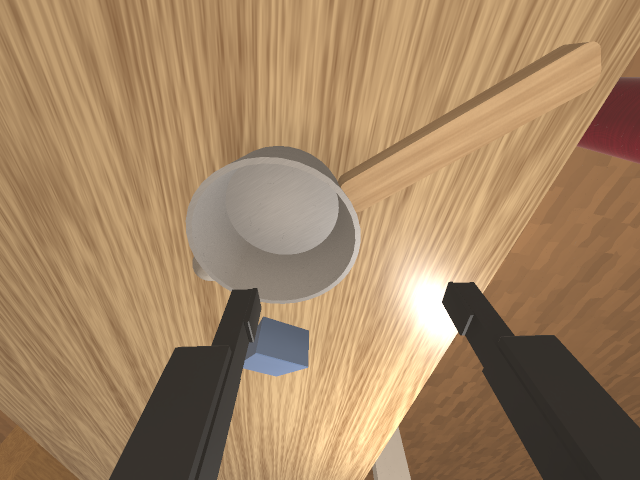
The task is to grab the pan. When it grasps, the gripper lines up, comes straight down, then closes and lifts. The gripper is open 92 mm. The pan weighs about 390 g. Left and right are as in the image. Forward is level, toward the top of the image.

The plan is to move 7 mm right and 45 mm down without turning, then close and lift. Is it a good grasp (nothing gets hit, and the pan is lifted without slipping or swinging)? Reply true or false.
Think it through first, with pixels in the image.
Open fingertips: (282, 246) and (425, 241)
Their height above the table: 57 mm
Way in: clear.
Between the pads: nothing. They close 3 mm short of it.
Answer: false
